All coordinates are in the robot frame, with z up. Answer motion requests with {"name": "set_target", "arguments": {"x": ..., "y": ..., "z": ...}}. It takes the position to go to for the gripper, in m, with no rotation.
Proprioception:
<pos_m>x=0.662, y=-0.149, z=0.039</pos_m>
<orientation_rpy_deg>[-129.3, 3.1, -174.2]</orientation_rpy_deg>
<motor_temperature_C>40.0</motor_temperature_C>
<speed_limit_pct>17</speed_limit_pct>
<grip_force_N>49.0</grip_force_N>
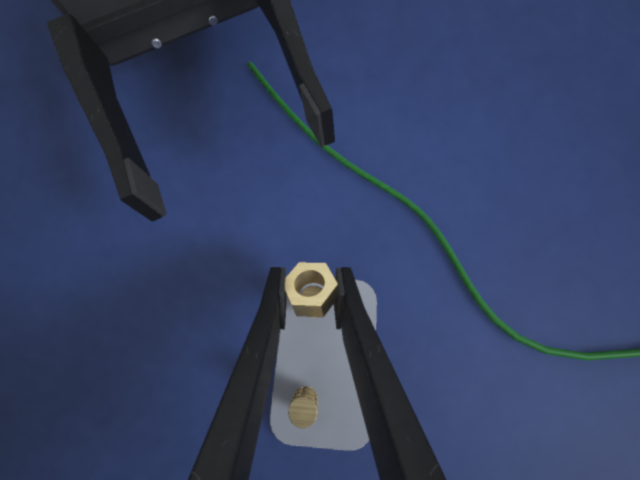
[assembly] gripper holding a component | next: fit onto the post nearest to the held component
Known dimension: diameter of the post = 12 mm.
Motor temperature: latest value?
40.0 C
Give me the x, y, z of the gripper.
x=0.662, y=-0.149, z=0.039
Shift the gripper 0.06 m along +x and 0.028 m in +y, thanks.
{"name": "set_target", "arguments": {"x": 0.722, "y": -0.121, "z": 0.039}}
